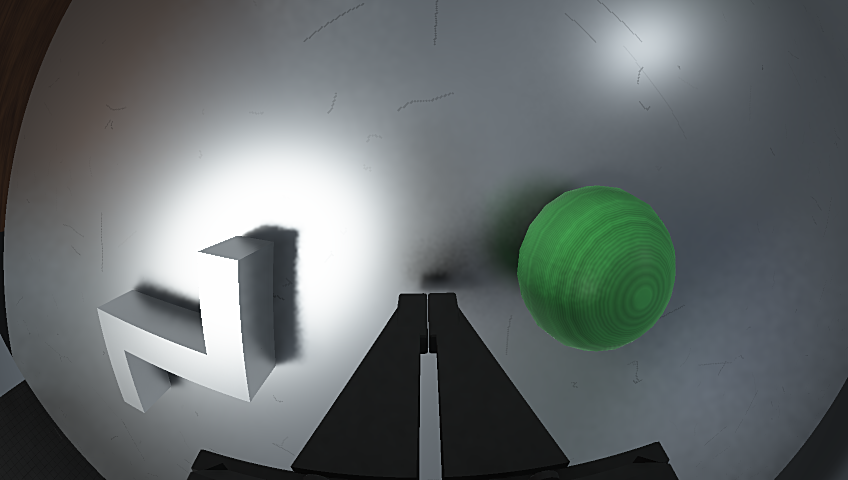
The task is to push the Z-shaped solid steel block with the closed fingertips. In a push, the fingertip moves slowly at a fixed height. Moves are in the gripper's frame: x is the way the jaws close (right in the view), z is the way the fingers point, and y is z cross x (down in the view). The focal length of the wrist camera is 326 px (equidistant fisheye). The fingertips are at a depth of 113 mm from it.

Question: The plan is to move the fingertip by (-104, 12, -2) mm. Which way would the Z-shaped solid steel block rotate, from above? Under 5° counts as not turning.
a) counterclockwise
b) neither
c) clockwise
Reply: a
